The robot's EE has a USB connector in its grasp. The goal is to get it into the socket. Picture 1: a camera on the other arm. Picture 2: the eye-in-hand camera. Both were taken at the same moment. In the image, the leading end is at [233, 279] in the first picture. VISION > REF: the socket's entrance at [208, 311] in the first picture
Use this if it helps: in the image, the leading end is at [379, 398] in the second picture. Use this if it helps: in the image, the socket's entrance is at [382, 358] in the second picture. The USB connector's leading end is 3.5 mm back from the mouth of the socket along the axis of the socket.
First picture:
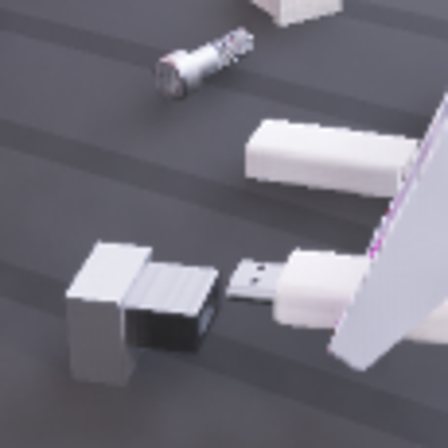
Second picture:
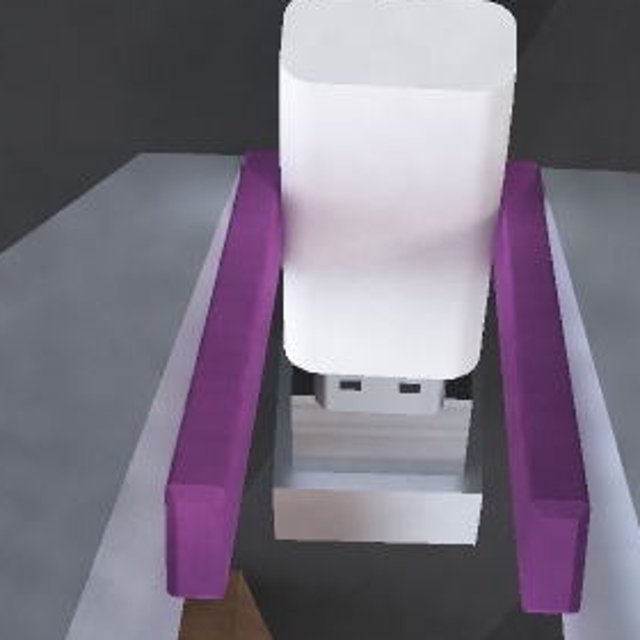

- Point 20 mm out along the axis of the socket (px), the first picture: [354, 329]
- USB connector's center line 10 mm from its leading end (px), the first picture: [307, 288]
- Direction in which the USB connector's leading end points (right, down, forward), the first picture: [-0.96, -0.16, 0.24]
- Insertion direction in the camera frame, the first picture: [-0.96, -0.16, 0.23]
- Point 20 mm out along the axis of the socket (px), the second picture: [391, 168]
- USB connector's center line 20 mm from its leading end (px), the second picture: [390, 203]
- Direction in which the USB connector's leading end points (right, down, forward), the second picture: [-0.03, 0.56, 0.83]
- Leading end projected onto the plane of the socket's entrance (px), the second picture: [377, 426]
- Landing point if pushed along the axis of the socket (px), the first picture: [208, 276]

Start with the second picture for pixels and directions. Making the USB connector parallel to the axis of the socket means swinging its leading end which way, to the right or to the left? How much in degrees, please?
0°

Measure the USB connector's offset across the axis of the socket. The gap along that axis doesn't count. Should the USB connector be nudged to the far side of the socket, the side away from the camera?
Yes

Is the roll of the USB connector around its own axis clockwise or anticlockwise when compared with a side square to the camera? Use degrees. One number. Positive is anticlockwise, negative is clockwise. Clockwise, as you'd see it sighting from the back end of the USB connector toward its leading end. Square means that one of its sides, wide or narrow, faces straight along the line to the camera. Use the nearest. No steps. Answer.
0

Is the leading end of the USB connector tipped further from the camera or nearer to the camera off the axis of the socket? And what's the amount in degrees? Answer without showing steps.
0°
